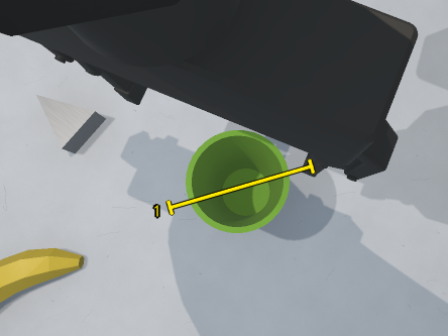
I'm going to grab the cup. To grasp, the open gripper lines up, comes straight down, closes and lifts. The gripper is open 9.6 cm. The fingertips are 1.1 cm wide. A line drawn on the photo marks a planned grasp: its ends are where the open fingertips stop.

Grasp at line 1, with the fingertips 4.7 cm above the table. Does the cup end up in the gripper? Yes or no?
Yes
